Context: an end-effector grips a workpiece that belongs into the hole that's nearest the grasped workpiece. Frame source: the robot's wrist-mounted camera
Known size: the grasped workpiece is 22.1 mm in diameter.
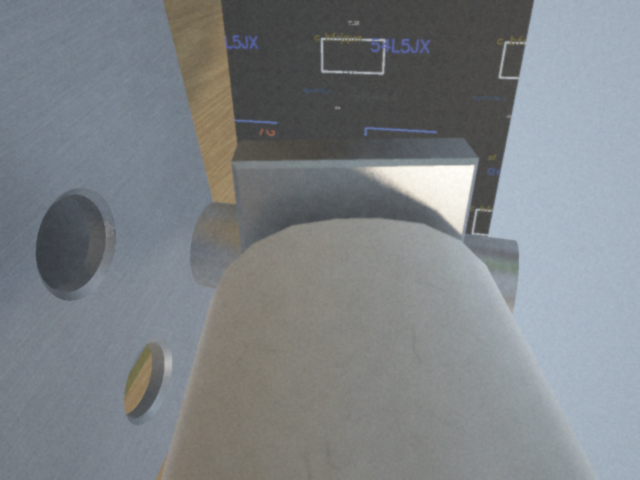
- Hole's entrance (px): (80, 244)
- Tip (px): (212, 244)
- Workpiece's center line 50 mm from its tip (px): (407, 274)
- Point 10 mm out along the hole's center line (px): (113, 248)
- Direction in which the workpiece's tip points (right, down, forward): [-0.96, -0.14, 0.23]
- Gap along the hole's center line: 37.0 mm
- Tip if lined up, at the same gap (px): (207, 260)
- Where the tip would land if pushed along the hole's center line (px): (86, 229)
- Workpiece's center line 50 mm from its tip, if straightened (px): (408, 267)
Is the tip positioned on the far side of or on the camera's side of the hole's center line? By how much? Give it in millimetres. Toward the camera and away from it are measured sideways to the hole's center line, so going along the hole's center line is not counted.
Far side, 1.4 mm
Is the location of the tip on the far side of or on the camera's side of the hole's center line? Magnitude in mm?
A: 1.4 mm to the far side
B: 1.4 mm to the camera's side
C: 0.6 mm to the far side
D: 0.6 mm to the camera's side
A
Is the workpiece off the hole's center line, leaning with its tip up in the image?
Yes
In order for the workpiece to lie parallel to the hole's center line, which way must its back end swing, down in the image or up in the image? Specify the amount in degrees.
Up, 1.9 degrees
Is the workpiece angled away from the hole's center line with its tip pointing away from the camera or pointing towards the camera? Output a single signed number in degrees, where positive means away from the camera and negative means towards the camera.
1.4
